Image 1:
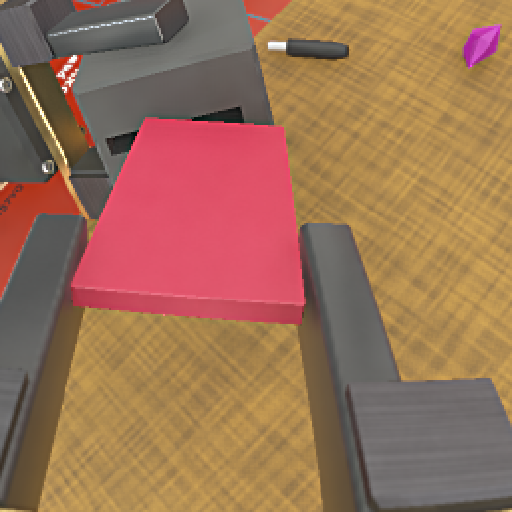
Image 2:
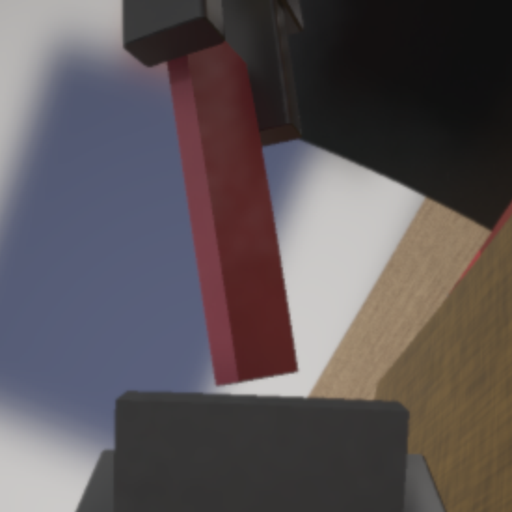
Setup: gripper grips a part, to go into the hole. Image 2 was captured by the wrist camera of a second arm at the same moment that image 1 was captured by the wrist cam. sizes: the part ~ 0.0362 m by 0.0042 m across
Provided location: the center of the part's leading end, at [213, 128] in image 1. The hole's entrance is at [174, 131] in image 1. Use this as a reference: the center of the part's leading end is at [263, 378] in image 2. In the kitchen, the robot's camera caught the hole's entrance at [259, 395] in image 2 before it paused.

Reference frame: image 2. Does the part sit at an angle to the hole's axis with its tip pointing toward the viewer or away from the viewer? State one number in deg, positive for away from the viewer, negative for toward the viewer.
3

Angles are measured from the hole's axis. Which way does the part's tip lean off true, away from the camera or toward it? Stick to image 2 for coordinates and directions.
Away

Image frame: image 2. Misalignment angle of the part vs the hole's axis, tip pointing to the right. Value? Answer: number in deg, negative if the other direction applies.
11

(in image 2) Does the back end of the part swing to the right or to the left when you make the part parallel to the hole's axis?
right

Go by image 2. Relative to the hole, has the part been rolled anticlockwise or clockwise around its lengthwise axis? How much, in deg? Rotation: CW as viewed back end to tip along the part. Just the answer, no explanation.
clockwise, 17°

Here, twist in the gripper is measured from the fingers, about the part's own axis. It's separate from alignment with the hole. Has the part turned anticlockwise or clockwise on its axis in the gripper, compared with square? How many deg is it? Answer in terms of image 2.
0°

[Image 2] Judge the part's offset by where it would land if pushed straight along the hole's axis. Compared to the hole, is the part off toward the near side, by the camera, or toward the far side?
Toward the far side, 10.7 mm.

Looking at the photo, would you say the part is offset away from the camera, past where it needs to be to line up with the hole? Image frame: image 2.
Yes
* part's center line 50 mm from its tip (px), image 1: [199, 222]
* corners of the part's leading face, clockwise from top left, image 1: [145, 117], [283, 125], [282, 140], [145, 132]
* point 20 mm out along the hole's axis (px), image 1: [173, 173]
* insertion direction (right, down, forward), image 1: [0.01, -0.61, 0.79]
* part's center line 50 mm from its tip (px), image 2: [224, 137]
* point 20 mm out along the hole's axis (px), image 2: [263, 283]
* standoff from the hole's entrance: 3.4 mm
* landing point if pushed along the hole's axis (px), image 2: [262, 395]
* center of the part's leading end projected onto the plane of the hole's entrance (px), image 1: [213, 122]

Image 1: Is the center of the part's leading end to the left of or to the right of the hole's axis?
right

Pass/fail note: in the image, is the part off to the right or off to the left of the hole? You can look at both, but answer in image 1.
Off to the right

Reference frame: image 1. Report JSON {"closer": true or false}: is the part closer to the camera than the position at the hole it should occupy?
{"closer": true}

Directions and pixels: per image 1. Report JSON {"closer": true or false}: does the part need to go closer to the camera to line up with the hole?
{"closer": false}

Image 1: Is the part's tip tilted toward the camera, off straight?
No.
